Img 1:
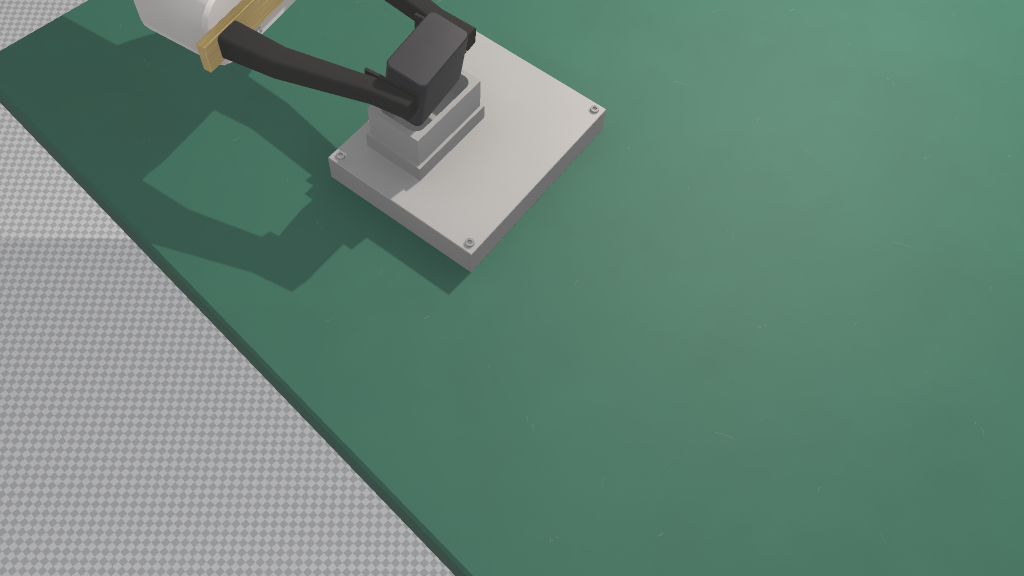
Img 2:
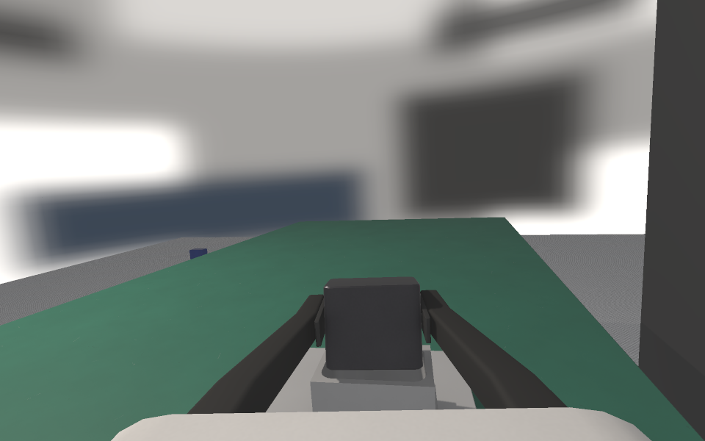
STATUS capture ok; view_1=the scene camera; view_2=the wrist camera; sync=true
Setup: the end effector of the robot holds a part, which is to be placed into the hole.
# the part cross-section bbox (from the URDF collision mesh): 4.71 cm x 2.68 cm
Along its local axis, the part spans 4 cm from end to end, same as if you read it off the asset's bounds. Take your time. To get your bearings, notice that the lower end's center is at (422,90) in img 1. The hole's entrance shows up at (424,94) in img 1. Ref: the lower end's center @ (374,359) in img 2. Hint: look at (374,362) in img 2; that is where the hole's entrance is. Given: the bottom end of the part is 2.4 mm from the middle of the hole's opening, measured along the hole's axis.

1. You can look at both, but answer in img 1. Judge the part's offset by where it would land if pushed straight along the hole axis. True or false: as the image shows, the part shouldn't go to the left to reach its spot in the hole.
True
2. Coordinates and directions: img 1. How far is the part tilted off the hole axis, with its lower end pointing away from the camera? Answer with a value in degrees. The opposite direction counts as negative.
6.0
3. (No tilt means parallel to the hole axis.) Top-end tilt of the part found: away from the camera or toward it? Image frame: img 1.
The top end is tilted 6.0° toward the camera.
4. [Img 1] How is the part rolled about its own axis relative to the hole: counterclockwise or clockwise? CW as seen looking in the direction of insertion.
Counterclockwise
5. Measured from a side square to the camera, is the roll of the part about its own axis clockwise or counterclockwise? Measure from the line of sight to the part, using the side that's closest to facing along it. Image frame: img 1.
Clockwise
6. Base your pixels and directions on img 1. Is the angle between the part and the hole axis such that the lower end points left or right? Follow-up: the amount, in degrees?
Left, 6.4°
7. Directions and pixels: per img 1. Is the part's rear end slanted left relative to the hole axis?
No
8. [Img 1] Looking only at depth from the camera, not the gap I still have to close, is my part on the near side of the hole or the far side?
It's on the far side.
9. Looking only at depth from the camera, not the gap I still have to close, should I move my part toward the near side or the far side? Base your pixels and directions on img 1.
Toward the near side.
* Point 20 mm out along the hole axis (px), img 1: (423,71)
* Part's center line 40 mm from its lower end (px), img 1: (428,48)
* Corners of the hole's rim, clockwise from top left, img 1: (375,107), (432,55), (472,81), (417,134)
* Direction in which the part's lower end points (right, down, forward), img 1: [-0.16, 0.40, 0.90]
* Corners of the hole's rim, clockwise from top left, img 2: (332,345), (424,347), (426,382), (318,377)
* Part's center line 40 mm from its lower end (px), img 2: (371,281)
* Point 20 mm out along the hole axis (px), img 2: (372,325)
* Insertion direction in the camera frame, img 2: [0.06, 0.99, 0.14]
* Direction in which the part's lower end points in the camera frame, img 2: [0.04, 1.00, -0.01]
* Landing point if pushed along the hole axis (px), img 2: (374,363)
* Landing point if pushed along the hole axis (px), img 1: (422,93)
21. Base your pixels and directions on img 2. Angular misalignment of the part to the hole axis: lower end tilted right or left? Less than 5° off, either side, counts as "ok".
ok
